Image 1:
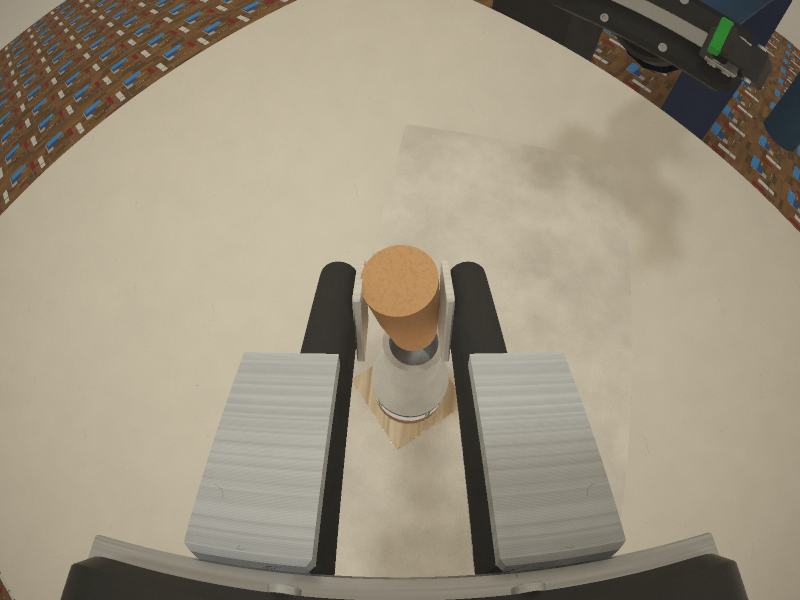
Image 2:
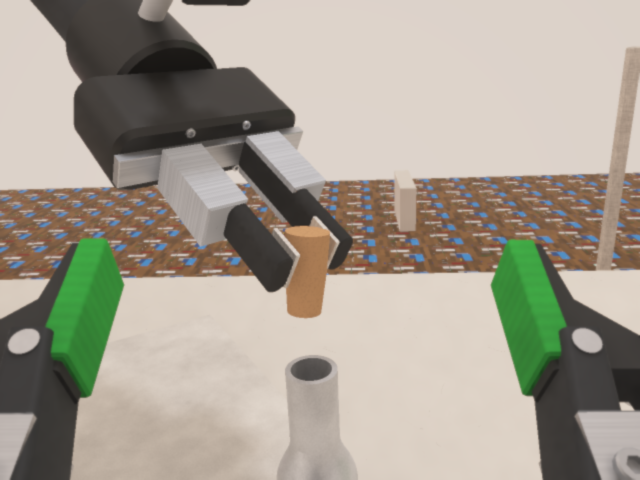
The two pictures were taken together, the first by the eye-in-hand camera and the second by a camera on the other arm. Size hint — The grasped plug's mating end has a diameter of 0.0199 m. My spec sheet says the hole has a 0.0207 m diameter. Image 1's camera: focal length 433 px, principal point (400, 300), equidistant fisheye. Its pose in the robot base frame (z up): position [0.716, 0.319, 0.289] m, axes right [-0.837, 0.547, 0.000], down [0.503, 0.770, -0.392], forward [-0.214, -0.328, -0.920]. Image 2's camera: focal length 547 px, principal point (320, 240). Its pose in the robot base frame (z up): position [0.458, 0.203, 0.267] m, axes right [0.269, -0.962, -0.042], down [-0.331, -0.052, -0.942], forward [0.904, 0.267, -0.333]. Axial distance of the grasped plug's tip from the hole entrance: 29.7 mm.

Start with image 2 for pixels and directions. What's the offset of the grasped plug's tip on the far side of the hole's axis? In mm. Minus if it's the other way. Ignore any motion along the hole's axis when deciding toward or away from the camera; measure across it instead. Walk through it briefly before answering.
Image 2: leading end at (304, 311), hole at (311, 369)
Image 1: leading end at (413, 328), hole at (413, 341)
Let g be the gap along the axis, d the offset away from image 2's camera, and s the offset to the right in image 2
s ≈ -1.9 mm
In image 2 it looks 27.2 mm out along the axis: 0.84 g + 0.54 d = 27.2
In image 1 it looks 4.6 mm out along the axis: 0.3 g - 0.8 d + 0.51 s = 4.6
Solving: g = 29.7 mm, d = 4.2 mm
=> 4.2
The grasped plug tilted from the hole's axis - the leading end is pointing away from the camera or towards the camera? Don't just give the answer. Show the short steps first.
Leading end at (304, 311)
30 mm back along its center line: (306, 252)
If it were straight, that would be at (300, 253)
The difference has a component of 1.8 px away from the camera
At about 0.76 px/mm, that's 1.8 / 0.76 = 2.4 mm
Its rear end leans asin(2.4 / 30) = 5° that way, so its leading end points towards the camera
=> Towards
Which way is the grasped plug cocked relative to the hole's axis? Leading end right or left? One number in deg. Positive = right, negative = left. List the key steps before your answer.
Leading end at (304, 311)
30 mm back along its center line: (306, 252)
If it were straight, that would be at (300, 253)
The difference has a component of 5.9 px right
At about 2.14 px/mm, that's 5.9 / 2.14 = 2.8 mm
Its rear end leans asin(2.8 / 30) = 5° that way, so its leading end points left
=> -5
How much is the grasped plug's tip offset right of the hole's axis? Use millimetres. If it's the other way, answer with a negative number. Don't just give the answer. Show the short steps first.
Leading end at (304, 311), hole at (311, 369)
Gap along the axis ≈ 29.7 mm
Pushed straight in, it lands at (307, 364)
Its miss has a component of 3.8 px left
Scale that way ≈ 2.01 px/mm
Offset = 3.8 / 2.01 = 1.9 mm
=> -1.9
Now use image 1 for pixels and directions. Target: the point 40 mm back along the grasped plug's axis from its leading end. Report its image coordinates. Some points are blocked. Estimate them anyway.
(398, 279)
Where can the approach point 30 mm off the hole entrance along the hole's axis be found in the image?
(416, 316)
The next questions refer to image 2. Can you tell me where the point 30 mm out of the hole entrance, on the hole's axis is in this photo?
(308, 314)
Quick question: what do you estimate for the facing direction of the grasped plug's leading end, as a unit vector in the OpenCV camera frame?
[-0.05, 0.97, 0.25]
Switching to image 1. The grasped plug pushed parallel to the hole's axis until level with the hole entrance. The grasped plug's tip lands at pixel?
(411, 351)
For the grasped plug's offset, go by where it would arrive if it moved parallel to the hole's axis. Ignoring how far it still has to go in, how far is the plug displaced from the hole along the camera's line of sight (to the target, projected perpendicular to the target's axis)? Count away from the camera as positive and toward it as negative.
-4.5 mm
